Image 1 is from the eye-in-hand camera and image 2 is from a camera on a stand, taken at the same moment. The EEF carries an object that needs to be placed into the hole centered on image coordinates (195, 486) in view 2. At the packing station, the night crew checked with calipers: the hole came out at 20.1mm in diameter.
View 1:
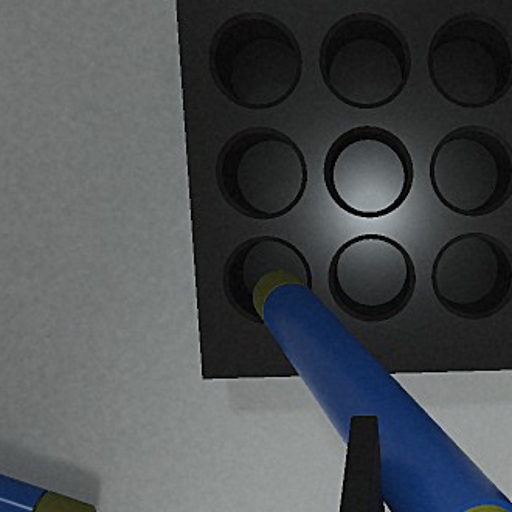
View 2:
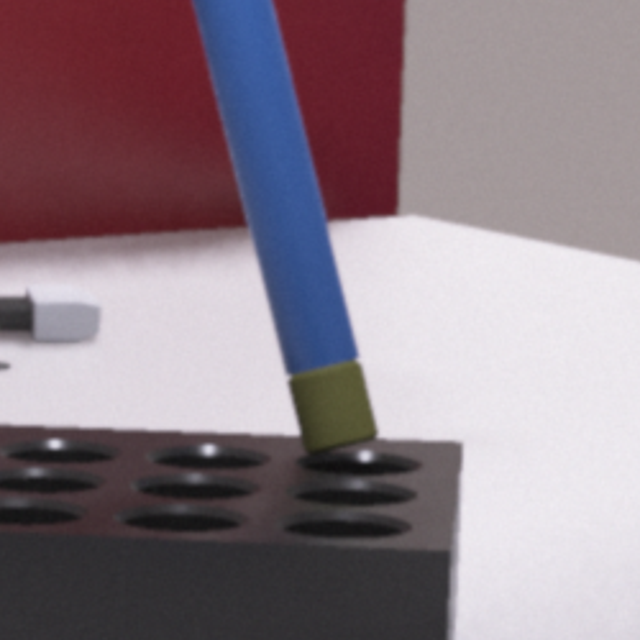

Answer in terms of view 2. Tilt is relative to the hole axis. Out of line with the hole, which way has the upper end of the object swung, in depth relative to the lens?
Away from the lens
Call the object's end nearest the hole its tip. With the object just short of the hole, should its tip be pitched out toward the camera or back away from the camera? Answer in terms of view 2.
Back away from the camera
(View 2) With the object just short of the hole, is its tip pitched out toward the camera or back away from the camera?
Out toward the camera
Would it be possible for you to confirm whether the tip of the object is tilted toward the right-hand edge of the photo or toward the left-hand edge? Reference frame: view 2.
It is tilted toward the right-hand edge.
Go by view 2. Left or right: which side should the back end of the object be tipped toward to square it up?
Right
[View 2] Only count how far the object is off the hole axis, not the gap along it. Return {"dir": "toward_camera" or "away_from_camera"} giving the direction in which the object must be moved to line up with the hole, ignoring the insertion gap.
{"dir": "toward_camera"}
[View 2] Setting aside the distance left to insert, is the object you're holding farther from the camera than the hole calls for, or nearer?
Farther
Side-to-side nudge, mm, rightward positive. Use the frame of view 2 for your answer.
-25.7 mm
